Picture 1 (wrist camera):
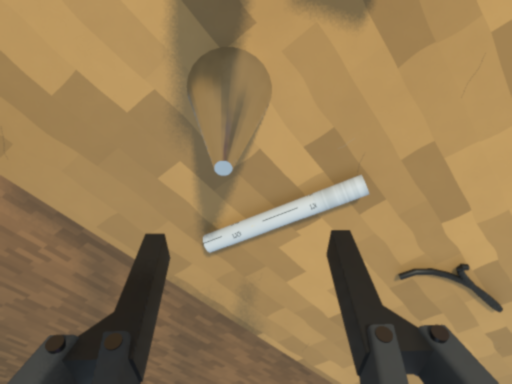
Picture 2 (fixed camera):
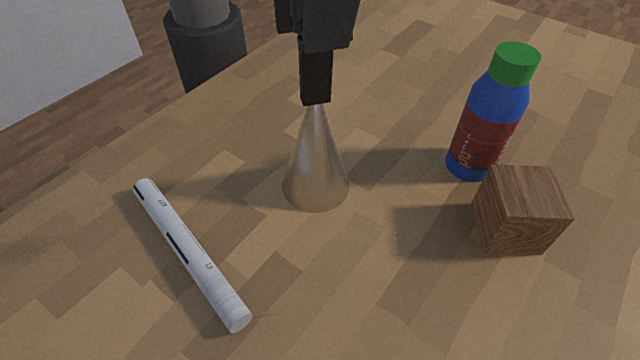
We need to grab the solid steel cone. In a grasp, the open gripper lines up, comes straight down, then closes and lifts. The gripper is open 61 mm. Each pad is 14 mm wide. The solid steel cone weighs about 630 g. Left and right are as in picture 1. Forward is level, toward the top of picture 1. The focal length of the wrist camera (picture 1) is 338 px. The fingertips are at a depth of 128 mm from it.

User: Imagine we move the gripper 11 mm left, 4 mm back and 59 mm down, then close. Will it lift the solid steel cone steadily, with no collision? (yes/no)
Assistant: no

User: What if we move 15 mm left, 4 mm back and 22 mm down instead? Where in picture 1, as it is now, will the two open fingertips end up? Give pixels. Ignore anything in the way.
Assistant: [143, 215] and [283, 213]

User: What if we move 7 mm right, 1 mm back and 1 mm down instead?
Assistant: [186, 244] and [345, 241]
